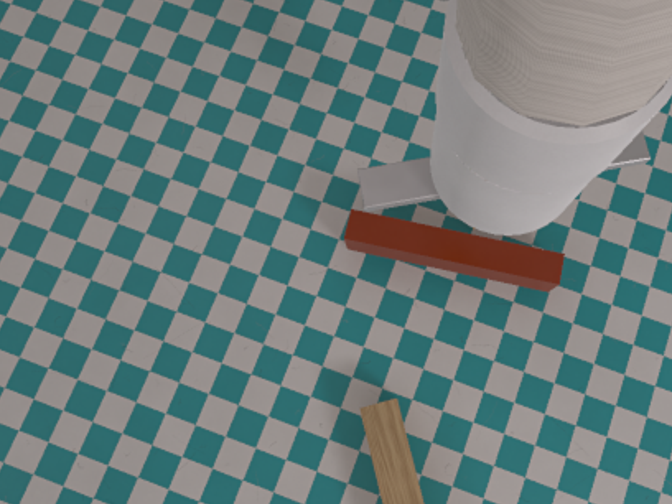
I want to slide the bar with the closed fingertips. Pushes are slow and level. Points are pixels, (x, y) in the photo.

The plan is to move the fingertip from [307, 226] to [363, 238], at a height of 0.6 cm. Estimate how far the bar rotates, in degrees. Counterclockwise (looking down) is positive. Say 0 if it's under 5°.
0
